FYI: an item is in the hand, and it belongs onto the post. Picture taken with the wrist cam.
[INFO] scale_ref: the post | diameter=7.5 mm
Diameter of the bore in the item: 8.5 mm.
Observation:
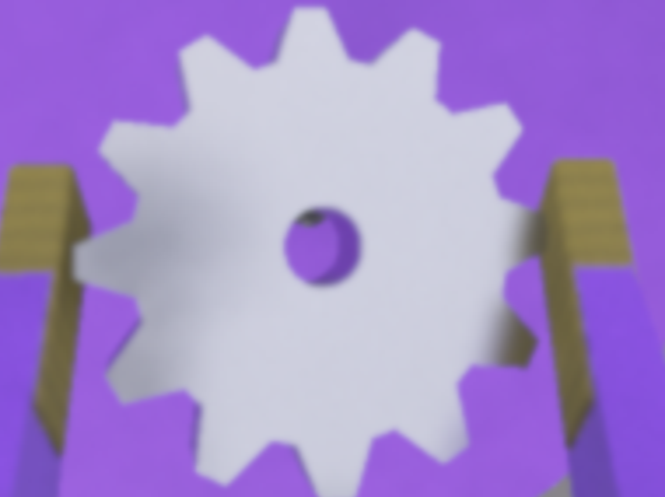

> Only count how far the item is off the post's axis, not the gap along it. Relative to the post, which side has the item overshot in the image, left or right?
Left

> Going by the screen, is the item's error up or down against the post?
The error is down on the screen.

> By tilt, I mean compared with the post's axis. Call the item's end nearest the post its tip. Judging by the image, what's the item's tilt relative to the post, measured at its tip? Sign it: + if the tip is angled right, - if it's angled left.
-6°

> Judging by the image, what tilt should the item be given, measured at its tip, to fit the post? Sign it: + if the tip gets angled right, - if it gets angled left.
6°
